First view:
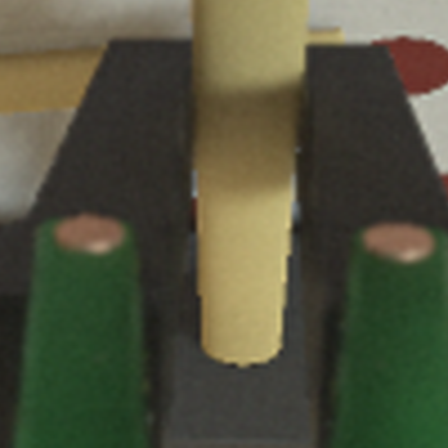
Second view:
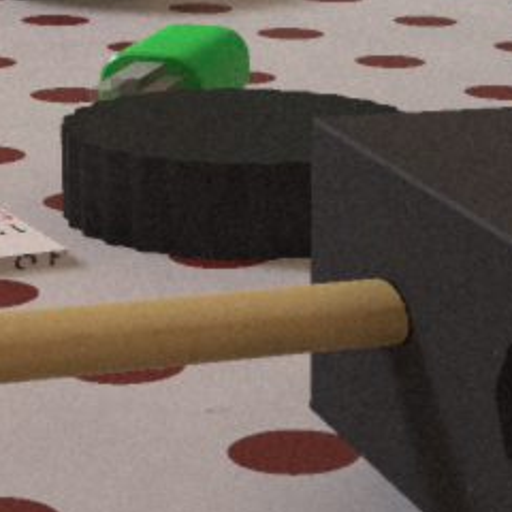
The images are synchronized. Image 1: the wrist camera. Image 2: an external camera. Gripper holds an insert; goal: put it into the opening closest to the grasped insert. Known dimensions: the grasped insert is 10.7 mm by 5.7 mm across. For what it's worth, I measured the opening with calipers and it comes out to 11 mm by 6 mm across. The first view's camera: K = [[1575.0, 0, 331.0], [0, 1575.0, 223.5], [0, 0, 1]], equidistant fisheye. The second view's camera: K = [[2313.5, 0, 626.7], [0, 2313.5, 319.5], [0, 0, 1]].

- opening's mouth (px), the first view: (241, 345)
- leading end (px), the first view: (241, 345)
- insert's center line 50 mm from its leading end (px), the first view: (245, 175)
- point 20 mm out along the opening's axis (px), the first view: (242, 286)
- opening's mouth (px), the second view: (390, 312)
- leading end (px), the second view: (389, 311)
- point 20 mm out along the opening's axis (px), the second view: (184, 331)
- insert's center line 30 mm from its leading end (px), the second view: (73, 340)
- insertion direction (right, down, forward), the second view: [0.89, -0.09, 0.44]
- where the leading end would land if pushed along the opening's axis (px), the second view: (391, 310)
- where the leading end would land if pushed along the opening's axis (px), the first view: (241, 346)
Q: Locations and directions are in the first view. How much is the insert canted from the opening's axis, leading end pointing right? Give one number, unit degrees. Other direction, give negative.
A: 0
